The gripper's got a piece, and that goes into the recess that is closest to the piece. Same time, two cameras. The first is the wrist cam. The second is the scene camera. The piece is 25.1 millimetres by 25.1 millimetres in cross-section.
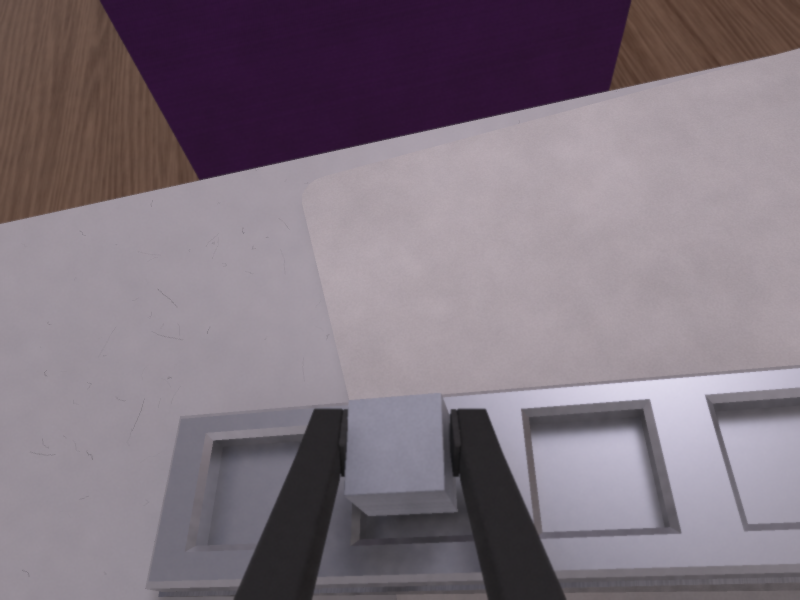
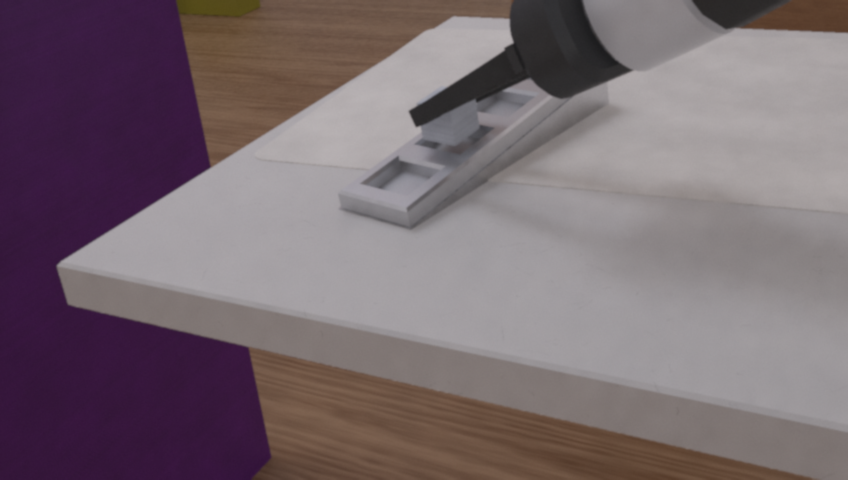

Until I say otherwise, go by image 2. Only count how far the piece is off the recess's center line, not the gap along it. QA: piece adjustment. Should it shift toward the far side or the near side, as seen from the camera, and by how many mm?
Near side, 1.2 mm

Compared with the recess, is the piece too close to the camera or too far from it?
Too far

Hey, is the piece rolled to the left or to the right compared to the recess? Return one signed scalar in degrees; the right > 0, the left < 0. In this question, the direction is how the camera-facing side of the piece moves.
0

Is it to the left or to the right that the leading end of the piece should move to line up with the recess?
Right

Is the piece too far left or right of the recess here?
left
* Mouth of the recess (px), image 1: [413, 476]
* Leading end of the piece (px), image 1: [412, 468]
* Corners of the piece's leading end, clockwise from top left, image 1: [370, 429], [453, 424], [457, 512], [368, 516]
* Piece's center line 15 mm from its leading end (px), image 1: [401, 453]
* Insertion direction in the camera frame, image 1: [0.21, 0.51, 0.83]
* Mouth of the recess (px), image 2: [454, 135]
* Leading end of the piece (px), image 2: [451, 133]
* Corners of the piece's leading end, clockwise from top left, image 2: [422, 139], [447, 121], [479, 128], [455, 146]
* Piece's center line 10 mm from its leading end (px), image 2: [448, 119]
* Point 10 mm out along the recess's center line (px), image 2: [451, 121]
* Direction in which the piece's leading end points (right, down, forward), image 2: [0.16, 0.83, 0.53]
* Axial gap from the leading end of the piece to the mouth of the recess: 1.2 mm
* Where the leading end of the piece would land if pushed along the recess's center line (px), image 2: [451, 135]
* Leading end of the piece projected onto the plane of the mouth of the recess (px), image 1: [412, 470]
